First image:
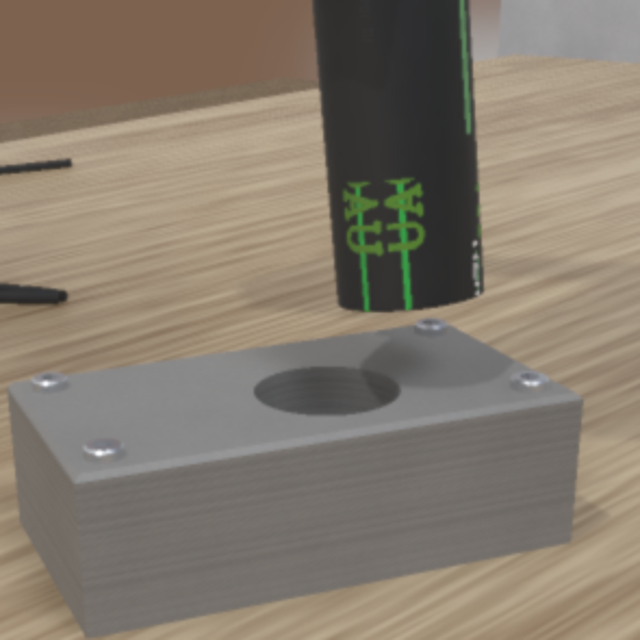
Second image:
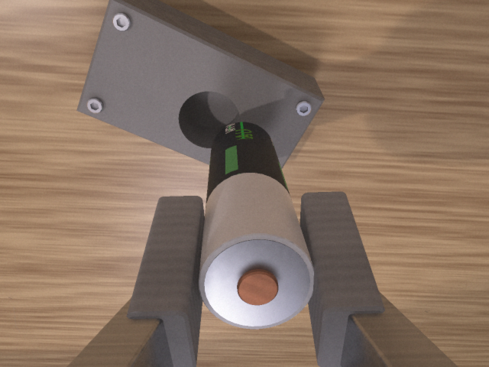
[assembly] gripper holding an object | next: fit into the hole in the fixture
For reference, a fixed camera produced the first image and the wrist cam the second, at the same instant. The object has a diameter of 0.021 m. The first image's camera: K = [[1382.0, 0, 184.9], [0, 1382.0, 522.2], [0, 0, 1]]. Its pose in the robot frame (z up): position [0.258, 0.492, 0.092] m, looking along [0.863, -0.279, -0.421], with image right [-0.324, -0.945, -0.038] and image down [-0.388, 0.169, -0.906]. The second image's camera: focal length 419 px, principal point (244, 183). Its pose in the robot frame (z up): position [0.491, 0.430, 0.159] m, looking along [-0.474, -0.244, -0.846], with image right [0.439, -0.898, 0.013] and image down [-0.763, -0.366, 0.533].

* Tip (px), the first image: (410, 299)
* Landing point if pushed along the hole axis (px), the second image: (242, 136)
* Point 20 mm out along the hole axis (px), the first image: (327, 254)
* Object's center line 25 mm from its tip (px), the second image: (246, 183)
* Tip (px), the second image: (242, 152)
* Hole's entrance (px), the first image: (326, 389)
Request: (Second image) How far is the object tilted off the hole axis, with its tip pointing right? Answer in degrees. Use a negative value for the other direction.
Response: -1
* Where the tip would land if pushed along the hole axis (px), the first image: (407, 378)
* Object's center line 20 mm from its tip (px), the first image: (400, 157)
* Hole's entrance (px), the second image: (209, 120)
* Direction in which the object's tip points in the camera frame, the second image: [-0.04, -0.41, 0.91]
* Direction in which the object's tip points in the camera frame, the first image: [0.12, 0.94, 0.31]
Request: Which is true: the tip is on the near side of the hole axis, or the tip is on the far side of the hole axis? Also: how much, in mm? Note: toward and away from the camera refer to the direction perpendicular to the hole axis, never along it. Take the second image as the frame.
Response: 5.2 mm to the far side
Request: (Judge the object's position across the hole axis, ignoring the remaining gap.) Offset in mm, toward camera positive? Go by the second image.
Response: -5.2 mm
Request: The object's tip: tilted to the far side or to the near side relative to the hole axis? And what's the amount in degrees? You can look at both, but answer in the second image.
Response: 8° to the far side
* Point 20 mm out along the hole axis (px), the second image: (205, 147)
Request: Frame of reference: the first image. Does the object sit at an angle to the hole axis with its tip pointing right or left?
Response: Right
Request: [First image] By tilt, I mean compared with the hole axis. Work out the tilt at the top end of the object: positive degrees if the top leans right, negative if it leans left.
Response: -5°
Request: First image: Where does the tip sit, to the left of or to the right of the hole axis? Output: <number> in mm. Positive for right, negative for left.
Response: 11.8
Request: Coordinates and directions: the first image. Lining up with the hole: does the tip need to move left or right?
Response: Left
